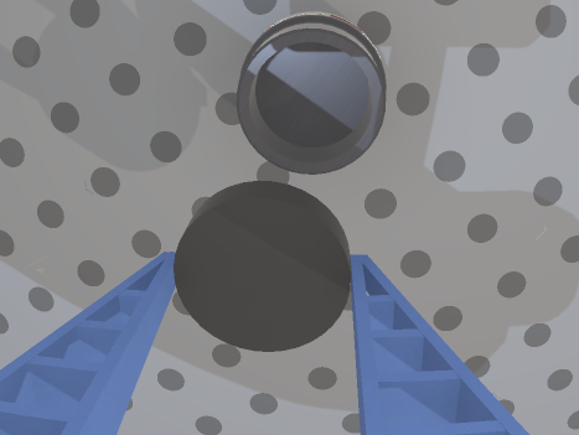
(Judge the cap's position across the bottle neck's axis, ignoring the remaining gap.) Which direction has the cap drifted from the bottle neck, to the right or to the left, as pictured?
It has drifted to the left.
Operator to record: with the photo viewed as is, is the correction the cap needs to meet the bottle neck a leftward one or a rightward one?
Rightward
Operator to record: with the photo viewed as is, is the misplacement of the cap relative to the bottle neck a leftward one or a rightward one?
Leftward
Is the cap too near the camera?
No
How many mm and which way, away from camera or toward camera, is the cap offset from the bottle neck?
43.2 mm away from the camera.
